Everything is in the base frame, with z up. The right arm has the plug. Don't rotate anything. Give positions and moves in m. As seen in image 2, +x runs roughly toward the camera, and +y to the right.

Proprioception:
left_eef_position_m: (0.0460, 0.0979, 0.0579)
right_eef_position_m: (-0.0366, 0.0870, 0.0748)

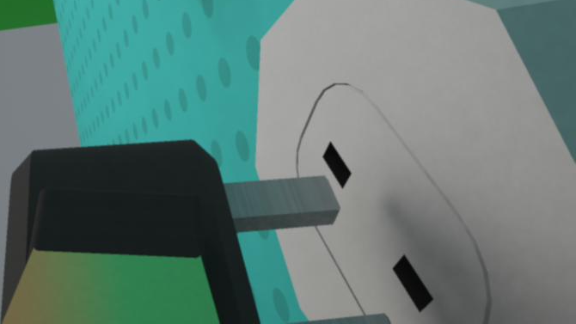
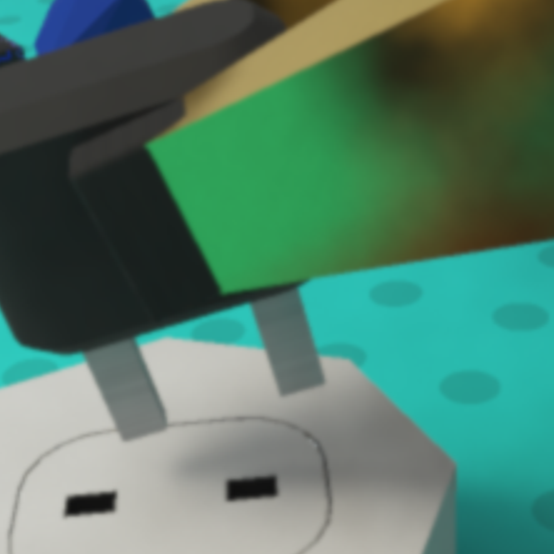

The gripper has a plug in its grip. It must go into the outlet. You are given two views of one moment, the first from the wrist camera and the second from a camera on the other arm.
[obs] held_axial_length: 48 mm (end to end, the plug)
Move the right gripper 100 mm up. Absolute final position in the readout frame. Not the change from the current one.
(-0.0366, 0.0870, 0.1748)
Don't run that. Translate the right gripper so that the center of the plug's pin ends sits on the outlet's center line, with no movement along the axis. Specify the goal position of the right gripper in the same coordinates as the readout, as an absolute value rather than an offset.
(-0.0308, 0.0786, 0.0748)
